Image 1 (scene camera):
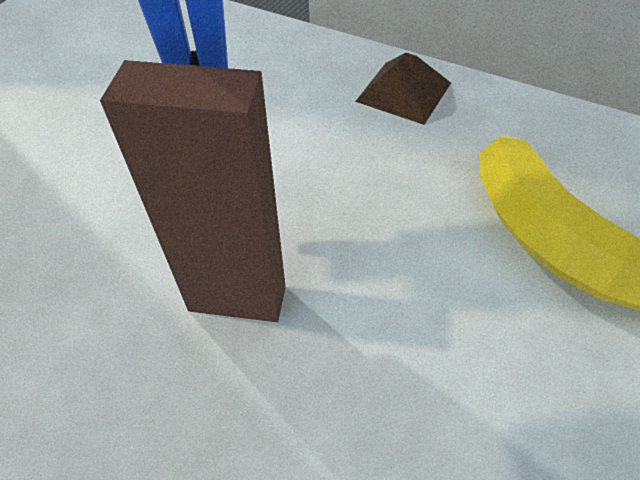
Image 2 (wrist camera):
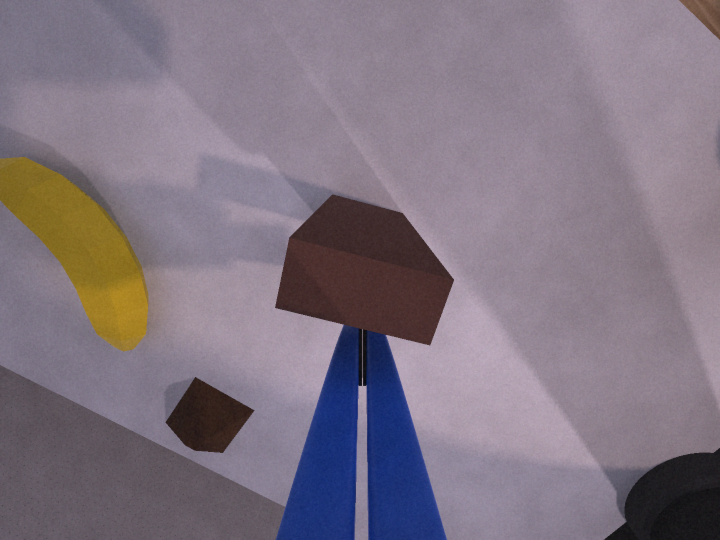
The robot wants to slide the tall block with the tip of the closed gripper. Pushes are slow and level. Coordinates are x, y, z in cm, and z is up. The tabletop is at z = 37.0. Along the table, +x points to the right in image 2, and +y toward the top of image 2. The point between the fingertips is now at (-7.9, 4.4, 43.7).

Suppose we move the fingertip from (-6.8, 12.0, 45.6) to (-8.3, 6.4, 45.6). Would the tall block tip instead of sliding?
Yes
